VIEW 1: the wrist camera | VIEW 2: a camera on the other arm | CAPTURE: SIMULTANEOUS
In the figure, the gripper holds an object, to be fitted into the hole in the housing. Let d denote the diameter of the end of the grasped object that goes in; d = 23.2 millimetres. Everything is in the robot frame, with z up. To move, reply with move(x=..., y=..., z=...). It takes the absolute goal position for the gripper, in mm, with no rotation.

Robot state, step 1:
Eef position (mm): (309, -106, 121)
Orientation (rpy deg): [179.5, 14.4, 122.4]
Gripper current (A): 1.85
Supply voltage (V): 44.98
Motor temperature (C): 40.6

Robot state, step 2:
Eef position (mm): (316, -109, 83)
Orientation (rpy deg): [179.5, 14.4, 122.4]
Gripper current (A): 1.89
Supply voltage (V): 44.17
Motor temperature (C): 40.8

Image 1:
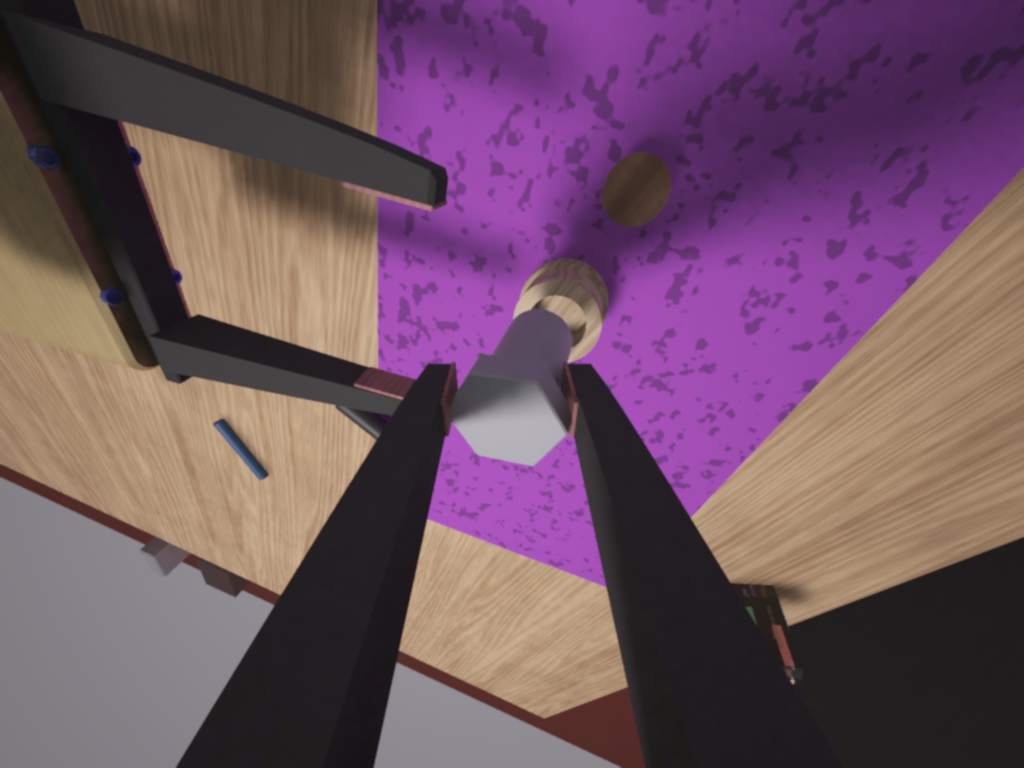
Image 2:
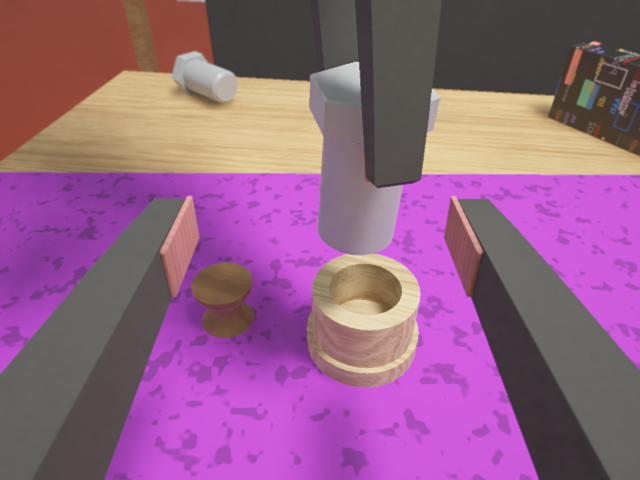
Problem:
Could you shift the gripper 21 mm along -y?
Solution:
move(x=316, y=-130, z=83)

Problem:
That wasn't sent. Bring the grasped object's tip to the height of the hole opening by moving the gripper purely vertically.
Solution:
move(x=316, y=-109, z=57)

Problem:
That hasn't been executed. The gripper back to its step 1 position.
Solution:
move(x=309, y=-106, z=121)

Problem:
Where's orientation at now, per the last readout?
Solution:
[179.5, 14.4, 122.4]
